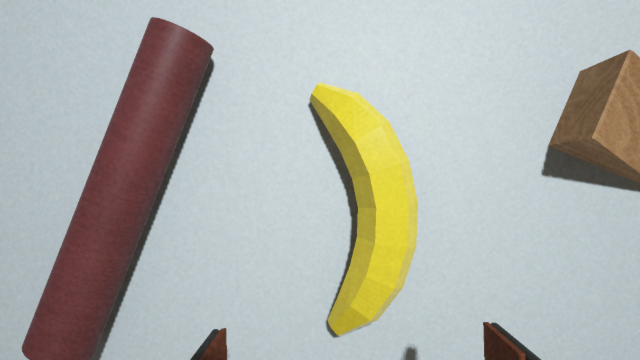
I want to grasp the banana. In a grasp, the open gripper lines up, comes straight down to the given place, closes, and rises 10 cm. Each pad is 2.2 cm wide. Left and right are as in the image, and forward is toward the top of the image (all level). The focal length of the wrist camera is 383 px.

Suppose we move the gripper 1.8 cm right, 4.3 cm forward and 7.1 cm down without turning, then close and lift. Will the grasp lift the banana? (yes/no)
yes
